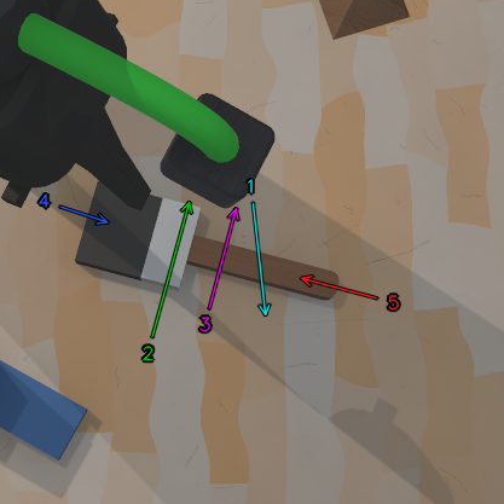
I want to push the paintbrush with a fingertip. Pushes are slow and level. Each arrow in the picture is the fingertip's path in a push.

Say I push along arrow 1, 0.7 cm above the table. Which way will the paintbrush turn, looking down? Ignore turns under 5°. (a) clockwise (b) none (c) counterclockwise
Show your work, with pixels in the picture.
The push goes from (253, 203) to (265, 314).
In the picture, it goes mostly down.
The center of mass is at (182, 247).
The push's line passes right of the center of mass.
Pushing down, right of the center of mass, turns it clockwise.
Answer: a
